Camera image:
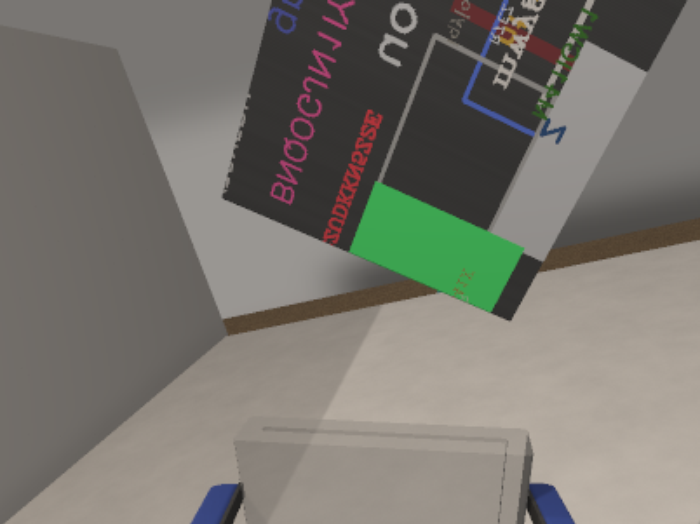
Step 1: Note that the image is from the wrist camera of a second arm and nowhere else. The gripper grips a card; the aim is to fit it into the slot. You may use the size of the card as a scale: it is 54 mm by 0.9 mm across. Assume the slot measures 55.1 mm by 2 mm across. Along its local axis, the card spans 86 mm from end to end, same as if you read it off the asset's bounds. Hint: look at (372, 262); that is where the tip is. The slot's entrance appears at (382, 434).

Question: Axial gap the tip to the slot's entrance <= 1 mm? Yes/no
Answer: no

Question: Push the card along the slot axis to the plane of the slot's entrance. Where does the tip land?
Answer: (375, 459)

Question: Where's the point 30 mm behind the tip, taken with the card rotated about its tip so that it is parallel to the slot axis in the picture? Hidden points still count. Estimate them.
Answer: (368, 58)

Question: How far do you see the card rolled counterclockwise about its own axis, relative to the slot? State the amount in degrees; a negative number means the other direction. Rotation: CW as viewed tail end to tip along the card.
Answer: 4

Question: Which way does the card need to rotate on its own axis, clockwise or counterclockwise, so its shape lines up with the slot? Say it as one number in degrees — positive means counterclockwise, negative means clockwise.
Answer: -4

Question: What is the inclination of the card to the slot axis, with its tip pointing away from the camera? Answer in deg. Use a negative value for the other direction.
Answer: 3

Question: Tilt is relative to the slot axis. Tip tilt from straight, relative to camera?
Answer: 3° away from the camera.

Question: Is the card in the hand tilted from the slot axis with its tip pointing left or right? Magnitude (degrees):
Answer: left, 23°

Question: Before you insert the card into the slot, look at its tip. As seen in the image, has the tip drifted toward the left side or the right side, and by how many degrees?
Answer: The left side, 23 degrees

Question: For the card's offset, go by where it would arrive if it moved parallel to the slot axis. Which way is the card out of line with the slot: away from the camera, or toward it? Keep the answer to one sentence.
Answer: It is out of line toward the camera.

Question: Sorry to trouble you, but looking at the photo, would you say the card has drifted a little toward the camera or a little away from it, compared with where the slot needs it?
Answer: toward
